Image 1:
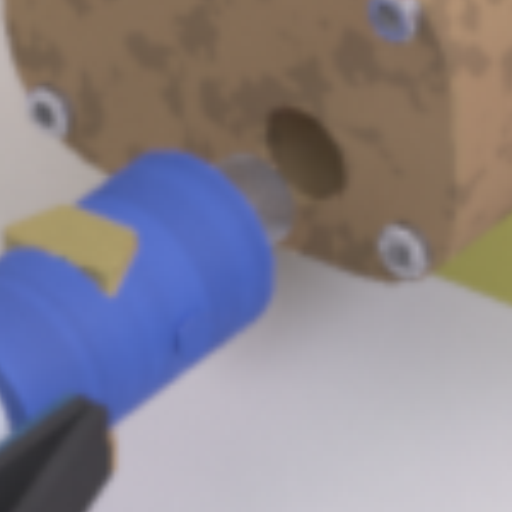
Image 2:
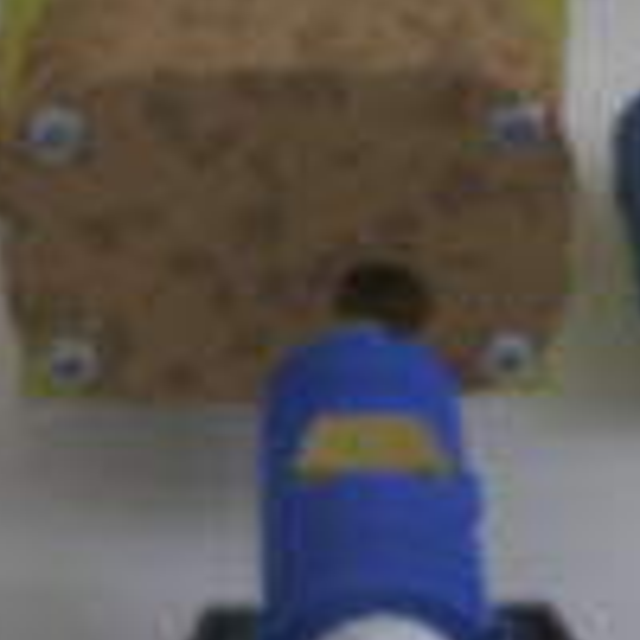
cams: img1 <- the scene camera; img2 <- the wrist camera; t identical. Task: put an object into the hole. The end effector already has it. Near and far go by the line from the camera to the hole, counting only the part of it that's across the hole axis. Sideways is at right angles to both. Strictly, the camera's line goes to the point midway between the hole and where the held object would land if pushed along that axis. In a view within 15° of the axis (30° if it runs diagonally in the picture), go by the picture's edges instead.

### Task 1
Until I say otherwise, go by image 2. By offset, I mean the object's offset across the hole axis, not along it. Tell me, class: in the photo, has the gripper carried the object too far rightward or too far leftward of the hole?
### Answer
It has carried it too far leftward.
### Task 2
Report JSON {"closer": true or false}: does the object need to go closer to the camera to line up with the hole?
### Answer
{"closer": true}
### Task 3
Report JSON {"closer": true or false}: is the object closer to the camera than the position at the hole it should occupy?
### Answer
{"closer": false}
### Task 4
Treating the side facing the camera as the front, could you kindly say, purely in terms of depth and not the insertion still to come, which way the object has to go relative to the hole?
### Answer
Toward the front
